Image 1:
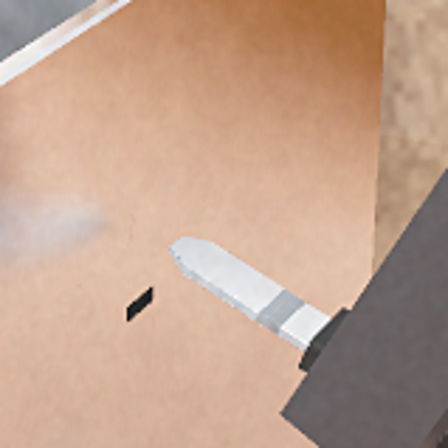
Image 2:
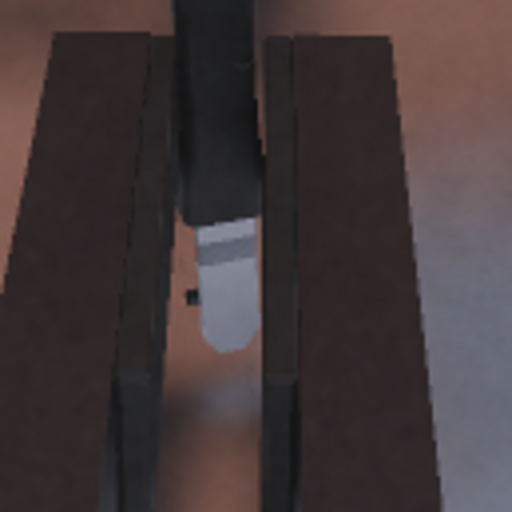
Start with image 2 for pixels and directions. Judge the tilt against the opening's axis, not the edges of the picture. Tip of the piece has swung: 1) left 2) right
2
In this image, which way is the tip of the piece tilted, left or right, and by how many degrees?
Right, 2 degrees
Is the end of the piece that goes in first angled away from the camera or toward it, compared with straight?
toward
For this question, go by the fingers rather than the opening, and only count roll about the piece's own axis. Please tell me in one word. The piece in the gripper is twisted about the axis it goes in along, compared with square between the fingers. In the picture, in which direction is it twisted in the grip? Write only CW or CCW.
CCW
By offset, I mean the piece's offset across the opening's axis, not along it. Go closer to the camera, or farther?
Farther.
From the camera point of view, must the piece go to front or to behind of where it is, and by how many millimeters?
To behind, 7 mm
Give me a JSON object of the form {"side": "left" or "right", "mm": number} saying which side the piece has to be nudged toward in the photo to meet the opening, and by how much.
{"side": "left", "mm": 1}
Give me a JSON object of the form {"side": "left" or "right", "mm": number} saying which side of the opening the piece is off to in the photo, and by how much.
{"side": "right", "mm": 1}
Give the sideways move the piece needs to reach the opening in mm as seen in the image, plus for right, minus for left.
-1 mm
